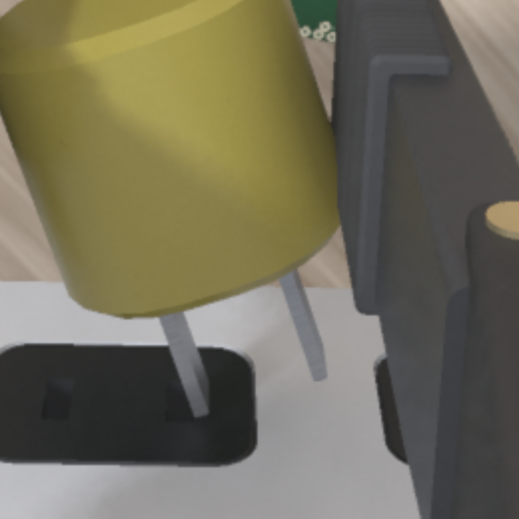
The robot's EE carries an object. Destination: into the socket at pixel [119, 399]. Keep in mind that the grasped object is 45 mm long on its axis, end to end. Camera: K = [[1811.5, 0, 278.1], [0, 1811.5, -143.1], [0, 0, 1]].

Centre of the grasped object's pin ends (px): (261, 384)
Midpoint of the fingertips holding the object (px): (166, 48)
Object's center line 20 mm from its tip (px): (201, 215)
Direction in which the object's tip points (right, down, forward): [0.30, 0.92, 0.25]
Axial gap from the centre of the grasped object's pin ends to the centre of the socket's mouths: 2.5 mm
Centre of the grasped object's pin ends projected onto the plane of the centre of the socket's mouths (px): (260, 405)
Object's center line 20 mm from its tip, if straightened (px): (269, 208)
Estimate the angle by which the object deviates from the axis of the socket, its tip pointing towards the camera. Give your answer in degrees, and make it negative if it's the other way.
1.3
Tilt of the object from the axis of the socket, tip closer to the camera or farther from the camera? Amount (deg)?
1.3 degrees closer
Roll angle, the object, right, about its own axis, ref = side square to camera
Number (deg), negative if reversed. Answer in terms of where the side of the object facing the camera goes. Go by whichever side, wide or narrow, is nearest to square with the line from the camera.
-8.1
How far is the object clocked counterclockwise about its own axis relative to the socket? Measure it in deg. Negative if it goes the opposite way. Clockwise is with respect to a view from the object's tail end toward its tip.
0.8
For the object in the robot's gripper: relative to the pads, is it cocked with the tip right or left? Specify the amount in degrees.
19.8 degrees right
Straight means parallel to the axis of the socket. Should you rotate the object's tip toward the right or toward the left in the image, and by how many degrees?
Toward the left, 19.8°
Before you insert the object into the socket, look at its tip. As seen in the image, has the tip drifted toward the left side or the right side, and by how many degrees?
The right side, 19.8 degrees
